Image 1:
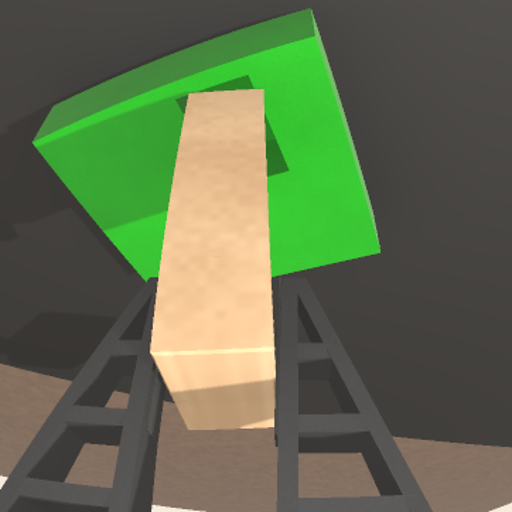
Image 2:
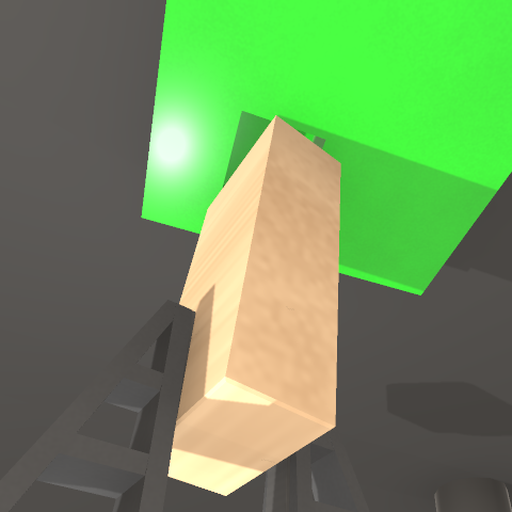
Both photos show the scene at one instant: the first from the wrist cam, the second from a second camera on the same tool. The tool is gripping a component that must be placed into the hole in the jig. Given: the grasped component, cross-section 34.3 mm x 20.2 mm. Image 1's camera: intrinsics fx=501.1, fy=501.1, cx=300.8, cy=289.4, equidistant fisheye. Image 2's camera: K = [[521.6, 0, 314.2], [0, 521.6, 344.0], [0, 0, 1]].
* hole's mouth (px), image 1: x=235, y=136
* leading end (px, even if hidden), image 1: x=230, y=140
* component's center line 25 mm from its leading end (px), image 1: x=227, y=197
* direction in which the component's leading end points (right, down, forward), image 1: [-0.07, -0.80, 0.60]
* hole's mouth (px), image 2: x=265, y=184
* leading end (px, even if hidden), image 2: x=271, y=186
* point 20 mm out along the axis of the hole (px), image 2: x=259, y=231
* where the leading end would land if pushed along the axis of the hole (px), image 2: x=271, y=184
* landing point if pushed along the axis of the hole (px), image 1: x=230, y=138
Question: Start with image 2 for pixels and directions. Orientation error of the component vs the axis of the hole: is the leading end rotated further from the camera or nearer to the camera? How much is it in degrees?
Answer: 1° further
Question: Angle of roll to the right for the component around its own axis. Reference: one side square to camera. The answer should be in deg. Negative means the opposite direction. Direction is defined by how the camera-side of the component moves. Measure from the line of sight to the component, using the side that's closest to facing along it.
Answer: +25
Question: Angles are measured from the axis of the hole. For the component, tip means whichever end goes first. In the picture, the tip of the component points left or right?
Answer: right
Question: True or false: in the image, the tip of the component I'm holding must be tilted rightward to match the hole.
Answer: False
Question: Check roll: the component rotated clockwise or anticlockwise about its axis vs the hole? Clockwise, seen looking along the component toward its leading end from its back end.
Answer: clockwise
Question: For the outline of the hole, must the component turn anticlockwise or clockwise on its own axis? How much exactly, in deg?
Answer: 18° anticlockwise
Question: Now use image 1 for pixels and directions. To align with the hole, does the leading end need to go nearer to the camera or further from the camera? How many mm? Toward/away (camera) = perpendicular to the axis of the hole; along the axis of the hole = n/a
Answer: 1 mm nearer
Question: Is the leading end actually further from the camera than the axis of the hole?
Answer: yes
